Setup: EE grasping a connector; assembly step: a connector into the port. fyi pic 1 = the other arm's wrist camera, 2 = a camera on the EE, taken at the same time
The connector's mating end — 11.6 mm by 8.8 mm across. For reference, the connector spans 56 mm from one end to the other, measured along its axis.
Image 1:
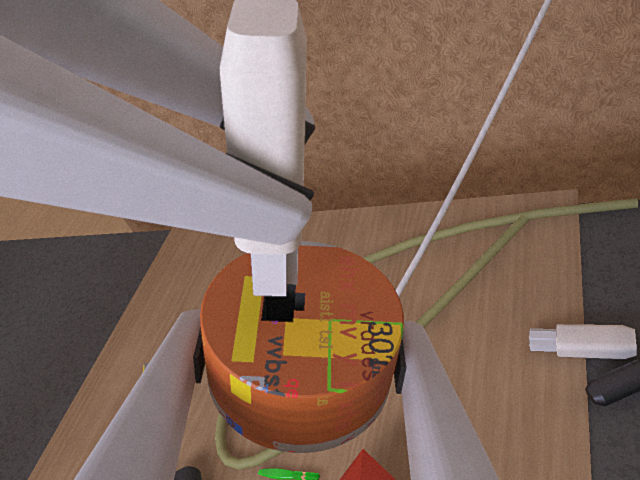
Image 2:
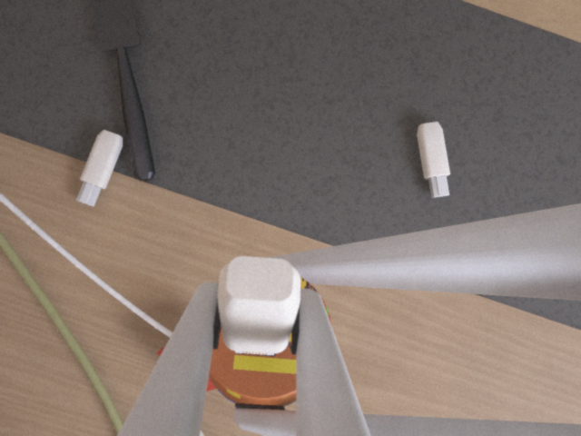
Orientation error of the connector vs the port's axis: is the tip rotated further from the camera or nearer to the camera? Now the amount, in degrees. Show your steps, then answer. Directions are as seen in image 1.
Tip at (271, 275)
50 mm back along its center line: (265, 53)
If it were straight, that would be at (271, 50)
The difference has a component of 3.2 px nearer to the camera
At about 2.9 px/mm, that's 3.2 / 2.9 = 1.1 mm
Its tail end leans asin(1.1 / 50) = 1° that way, so its tip points further from the camera
Answer: 1 degree further
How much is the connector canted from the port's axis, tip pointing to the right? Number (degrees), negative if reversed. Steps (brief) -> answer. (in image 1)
Tip at (271, 275)
50 mm back along its center line: (265, 53)
If it were straight, that would be at (271, 50)
The difference has a component of 6.5 px to the left
At about 6.54 px/mm, that's 6.5 / 6.54 = 1.0 mm
Its tail end leans asin(1.0 / 50) = 1° that way, so its tip points to the right
Answer: 1
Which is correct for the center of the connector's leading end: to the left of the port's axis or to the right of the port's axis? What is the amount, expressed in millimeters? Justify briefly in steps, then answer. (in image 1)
Tip at (271, 275), port at (279, 300)
Gap along the axis ≈ 7.3 mm
Pushed straight in, it lands at (271, 298)
Its miss has a component of 7.6 px to the left
Scale that way ≈ 4.57 px/mm
Offset = 7.6 / 4.57 = 1.7 mm
Answer: 1.7 mm left
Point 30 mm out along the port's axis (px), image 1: (280, 192)
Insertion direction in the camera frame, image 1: [-0.05, 0.73, 0.68]
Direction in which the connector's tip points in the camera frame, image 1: [-0.03, 0.72, 0.69]
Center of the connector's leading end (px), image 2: (255, 343)
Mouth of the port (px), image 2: (257, 344)
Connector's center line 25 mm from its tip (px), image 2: (257, 320)
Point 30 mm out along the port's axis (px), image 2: (257, 314)
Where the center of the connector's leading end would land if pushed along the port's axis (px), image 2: (255, 349)
